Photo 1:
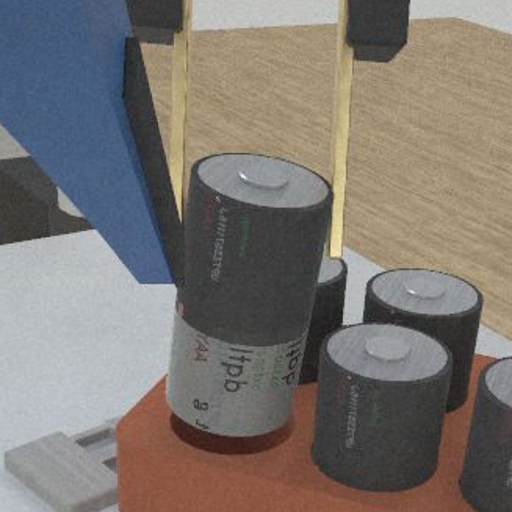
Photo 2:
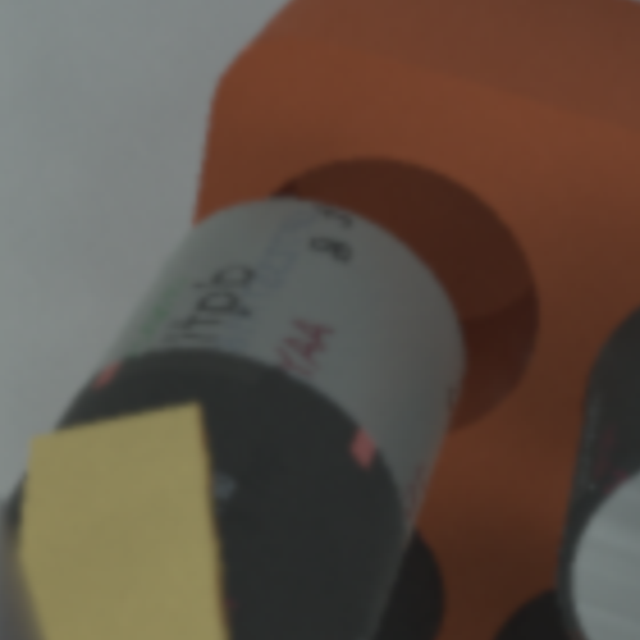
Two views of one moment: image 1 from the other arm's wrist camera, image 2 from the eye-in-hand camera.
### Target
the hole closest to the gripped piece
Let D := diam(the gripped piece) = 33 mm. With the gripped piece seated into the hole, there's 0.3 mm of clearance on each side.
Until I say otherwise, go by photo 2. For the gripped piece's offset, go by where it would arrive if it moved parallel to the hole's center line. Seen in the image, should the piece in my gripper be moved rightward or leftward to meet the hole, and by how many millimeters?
Rightward, 5.7 mm
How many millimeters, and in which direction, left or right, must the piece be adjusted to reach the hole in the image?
5.7 mm, right
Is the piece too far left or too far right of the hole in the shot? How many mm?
Left, 5.7 mm
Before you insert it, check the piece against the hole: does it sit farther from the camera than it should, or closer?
Farther
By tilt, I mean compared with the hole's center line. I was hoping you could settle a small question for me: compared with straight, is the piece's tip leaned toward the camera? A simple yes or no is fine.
Yes
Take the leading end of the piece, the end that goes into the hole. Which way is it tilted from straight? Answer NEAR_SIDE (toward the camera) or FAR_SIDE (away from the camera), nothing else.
NEAR_SIDE
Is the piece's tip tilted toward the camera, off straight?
Yes.
